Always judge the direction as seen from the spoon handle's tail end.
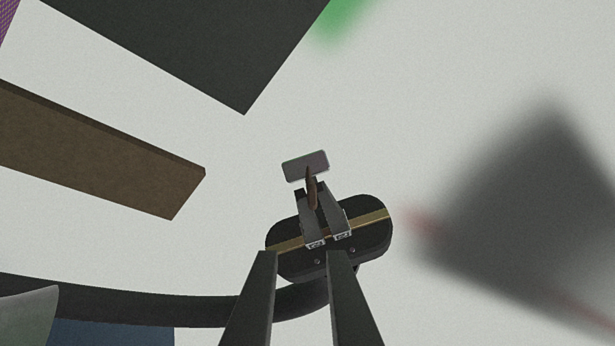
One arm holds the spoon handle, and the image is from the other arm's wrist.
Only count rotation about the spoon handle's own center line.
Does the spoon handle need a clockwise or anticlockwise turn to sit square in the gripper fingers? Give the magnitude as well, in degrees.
16° clockwise
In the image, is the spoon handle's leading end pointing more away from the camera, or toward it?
toward
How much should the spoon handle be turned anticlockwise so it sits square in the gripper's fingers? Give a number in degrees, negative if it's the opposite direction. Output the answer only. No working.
-16
